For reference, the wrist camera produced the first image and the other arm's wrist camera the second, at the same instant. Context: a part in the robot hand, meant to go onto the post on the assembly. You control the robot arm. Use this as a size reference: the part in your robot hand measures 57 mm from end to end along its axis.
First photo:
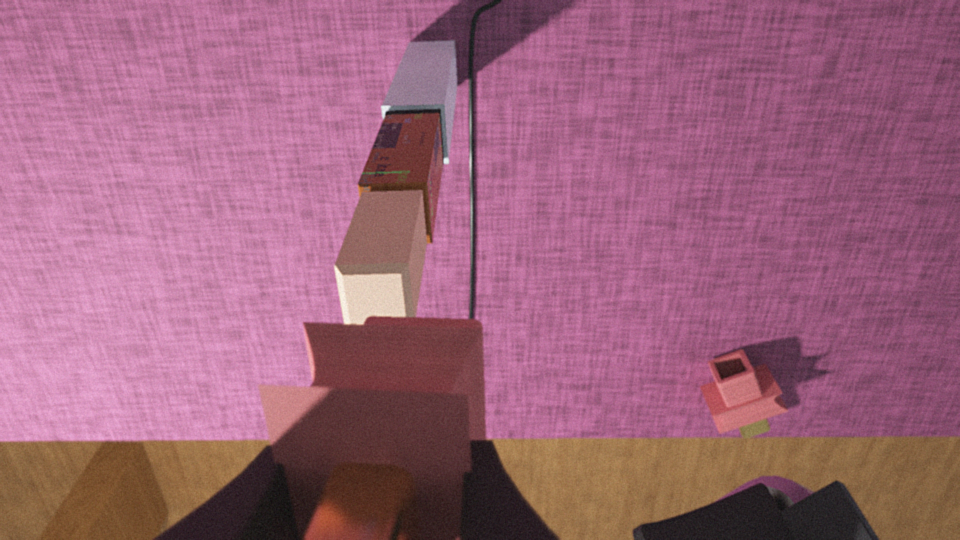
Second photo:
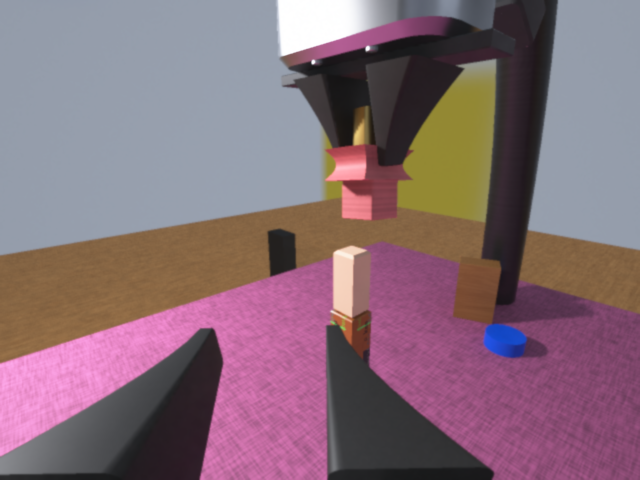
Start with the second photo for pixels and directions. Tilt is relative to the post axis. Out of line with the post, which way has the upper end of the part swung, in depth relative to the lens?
Away from the lens
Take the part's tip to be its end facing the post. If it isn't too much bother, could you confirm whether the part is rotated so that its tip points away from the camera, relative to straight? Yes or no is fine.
No
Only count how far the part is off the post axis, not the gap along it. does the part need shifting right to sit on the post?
no
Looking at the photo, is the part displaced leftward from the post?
No
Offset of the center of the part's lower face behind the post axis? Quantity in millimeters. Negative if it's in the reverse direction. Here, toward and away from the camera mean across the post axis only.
-9.0
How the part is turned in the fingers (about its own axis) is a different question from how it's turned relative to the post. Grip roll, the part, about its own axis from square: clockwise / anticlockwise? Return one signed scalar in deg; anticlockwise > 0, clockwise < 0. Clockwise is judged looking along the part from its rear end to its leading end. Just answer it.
0
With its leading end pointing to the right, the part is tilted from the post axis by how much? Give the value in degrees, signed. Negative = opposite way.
1
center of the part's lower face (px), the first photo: (426, 367)
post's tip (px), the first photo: (374, 299)
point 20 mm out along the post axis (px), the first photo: (360, 357)
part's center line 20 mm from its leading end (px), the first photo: (403, 436)
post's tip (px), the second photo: (352, 250)
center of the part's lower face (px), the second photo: (369, 217)
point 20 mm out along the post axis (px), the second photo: (353, 217)
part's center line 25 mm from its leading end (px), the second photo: (370, 171)
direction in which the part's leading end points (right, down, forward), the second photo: [0.01, 0.99, 0.15]
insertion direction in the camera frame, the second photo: [0.01, 0.95, 0.30]
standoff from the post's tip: 22.4 mm
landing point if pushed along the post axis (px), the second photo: (368, 256)
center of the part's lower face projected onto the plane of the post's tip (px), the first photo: (434, 300)
